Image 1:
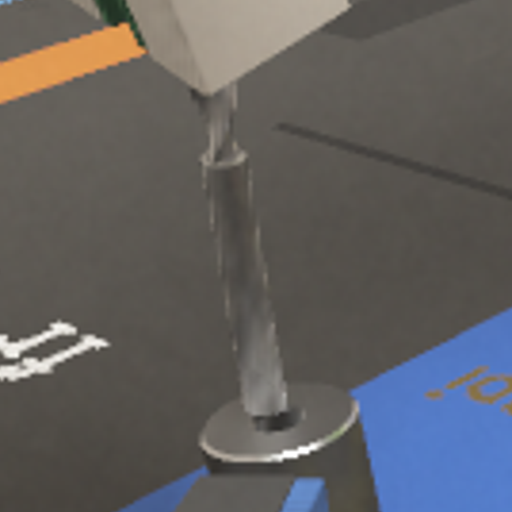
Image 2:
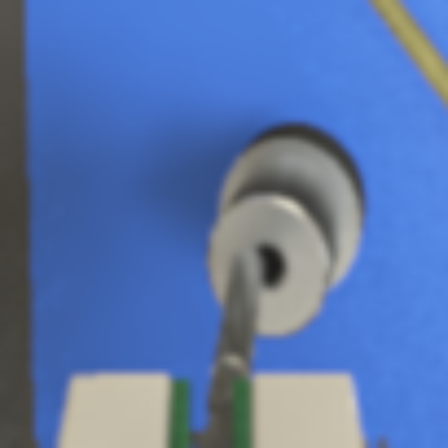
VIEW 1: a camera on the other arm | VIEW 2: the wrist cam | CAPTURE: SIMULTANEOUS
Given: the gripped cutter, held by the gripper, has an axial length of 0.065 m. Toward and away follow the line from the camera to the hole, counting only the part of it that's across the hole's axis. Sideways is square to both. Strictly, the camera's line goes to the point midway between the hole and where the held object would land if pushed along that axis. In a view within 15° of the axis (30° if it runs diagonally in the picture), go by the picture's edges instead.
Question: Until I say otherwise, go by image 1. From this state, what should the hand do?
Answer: Swing the gripped cutter's back end 3° left and 7° to the far side, pivoting on its leading end. Shift the gripped cutter 0.001 m right and 0.002 m to the near side. Then push it straight in.
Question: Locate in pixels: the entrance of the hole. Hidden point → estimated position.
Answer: (278, 418)
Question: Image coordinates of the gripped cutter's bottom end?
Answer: (266, 407)
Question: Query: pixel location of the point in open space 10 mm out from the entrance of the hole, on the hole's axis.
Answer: (258, 331)
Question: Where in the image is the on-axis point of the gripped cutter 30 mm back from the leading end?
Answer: (221, 145)
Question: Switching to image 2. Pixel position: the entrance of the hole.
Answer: (267, 267)
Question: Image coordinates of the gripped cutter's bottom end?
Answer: (247, 265)
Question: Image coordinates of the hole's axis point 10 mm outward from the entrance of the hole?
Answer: (251, 300)
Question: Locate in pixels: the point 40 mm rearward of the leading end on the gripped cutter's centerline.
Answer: (222, 438)
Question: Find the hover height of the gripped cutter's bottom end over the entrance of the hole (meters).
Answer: 0.000 m
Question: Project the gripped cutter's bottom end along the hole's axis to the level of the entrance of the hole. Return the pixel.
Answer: (247, 264)
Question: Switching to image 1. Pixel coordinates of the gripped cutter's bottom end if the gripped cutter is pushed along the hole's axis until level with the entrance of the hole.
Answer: (266, 410)
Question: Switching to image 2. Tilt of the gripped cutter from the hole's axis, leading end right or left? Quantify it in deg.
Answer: left, 7°
